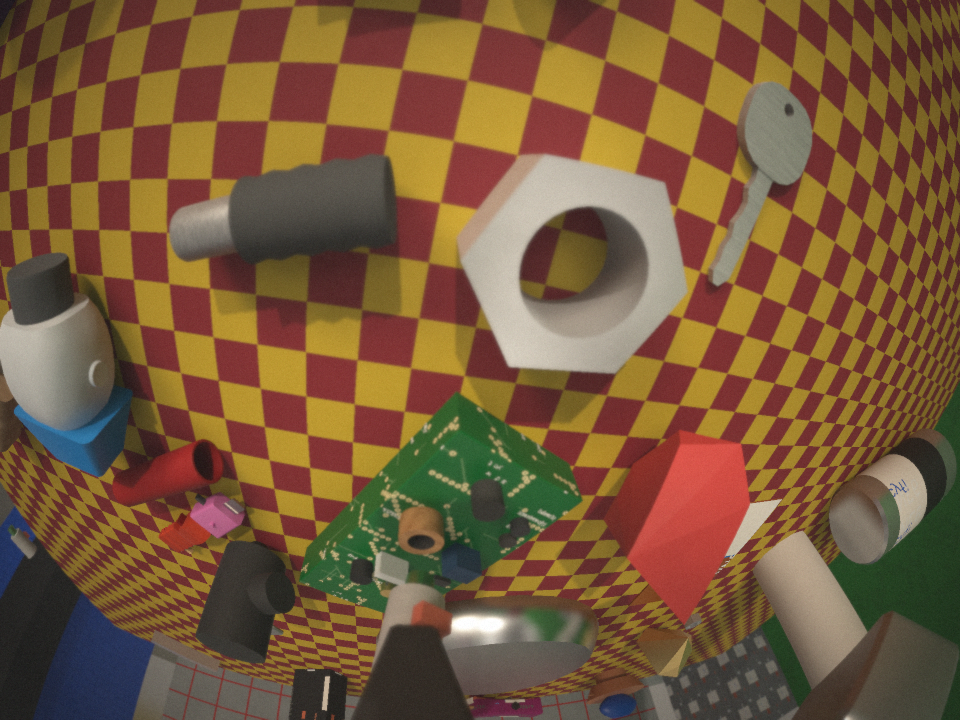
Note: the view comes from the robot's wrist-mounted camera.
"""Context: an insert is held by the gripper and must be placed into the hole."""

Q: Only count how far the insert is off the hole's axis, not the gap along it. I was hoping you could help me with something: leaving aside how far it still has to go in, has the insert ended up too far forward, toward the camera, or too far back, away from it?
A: forward

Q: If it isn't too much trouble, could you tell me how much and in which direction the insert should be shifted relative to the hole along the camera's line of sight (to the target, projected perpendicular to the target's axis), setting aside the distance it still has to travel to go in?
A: 2.2 mm away from the camera

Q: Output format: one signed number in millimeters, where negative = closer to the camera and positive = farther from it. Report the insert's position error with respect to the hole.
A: -2.2

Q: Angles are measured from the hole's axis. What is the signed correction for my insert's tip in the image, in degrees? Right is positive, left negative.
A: -7°

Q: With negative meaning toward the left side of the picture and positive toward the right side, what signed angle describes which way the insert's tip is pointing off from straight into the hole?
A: +7°

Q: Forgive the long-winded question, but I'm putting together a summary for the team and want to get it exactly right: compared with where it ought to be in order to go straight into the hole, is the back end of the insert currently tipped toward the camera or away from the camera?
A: Toward

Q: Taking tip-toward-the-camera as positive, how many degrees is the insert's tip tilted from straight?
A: -9 degrees
